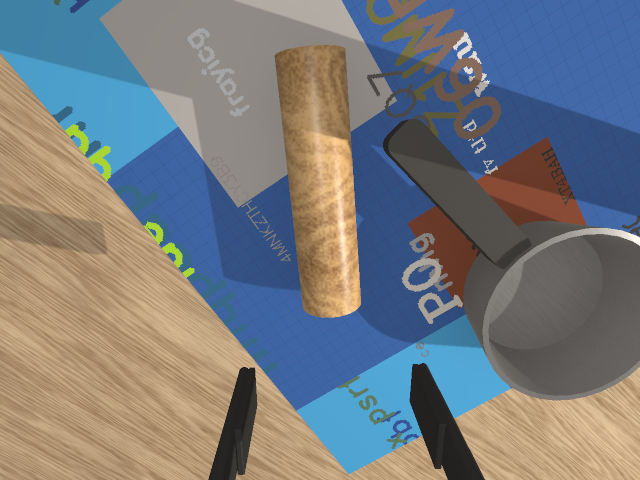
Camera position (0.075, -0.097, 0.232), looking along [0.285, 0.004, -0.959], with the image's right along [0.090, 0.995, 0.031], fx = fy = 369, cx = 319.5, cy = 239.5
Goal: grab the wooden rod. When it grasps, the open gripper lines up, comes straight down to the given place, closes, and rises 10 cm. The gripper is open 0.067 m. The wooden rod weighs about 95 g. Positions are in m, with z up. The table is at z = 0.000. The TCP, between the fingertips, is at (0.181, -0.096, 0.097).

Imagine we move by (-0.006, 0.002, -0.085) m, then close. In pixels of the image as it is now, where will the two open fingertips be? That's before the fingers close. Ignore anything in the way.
(276, 290) and (378, 288)

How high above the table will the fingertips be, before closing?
0.012 m

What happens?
It's held firmly, and lifts cleanly.

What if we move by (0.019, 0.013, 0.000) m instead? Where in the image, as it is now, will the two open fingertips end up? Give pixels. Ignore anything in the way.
(291, 418) and (440, 414)

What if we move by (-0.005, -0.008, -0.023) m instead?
(245, 347) and (382, 344)

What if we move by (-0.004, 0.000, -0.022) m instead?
(261, 350) and (398, 347)

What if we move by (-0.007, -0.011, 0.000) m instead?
(227, 374) and (384, 371)

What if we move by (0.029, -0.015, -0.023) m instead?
(241, 406) and (371, 403)

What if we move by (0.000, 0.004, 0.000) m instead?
(264, 385) and (418, 381)

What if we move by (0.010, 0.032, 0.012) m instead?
(334, 419) and (496, 415)

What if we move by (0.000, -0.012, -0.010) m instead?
(233, 374) and (379, 371)
